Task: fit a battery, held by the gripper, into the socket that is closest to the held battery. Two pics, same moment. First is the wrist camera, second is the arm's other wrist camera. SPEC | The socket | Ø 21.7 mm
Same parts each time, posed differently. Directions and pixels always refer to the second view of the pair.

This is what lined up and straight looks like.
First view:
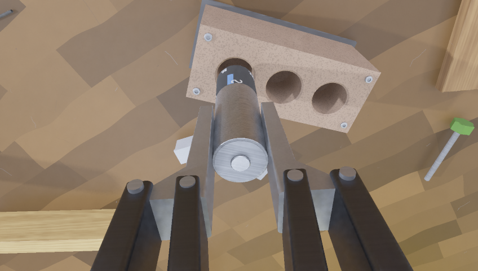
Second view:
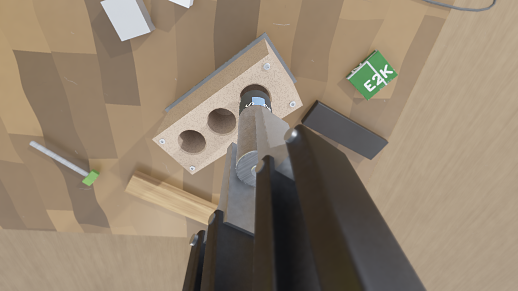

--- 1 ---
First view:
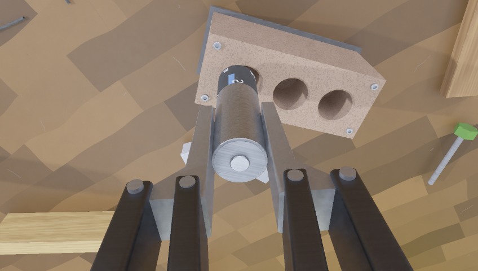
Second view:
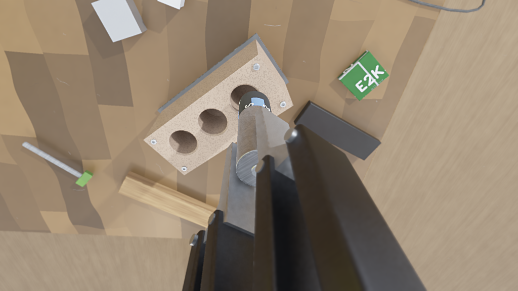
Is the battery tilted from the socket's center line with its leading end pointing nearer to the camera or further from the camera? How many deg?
further, 0.4°

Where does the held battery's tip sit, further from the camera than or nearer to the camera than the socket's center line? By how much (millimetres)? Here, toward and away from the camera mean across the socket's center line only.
further, 0.3 mm

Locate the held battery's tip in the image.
(254,105)

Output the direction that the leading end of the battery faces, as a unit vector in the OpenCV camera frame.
[-0.04, -0.55, 0.84]

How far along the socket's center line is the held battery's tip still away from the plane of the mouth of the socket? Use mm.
9.3 mm

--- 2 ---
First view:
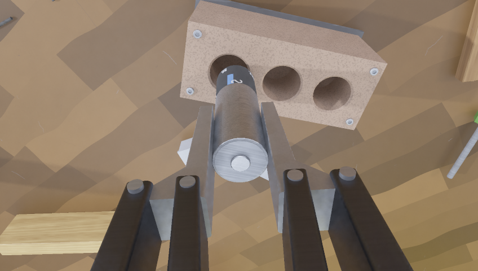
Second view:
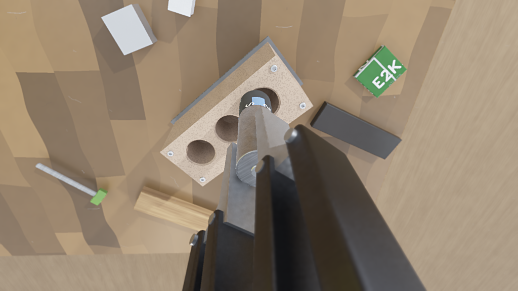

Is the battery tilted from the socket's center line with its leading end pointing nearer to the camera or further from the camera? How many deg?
nearer, 2.2°

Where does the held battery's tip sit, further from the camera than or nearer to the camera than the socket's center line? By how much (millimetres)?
nearer, 0.9 mm

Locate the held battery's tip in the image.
(255,104)

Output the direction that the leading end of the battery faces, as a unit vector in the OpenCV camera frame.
[-0.03, -0.56, 0.83]

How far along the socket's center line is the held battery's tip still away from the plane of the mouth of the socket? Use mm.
1.4 mm
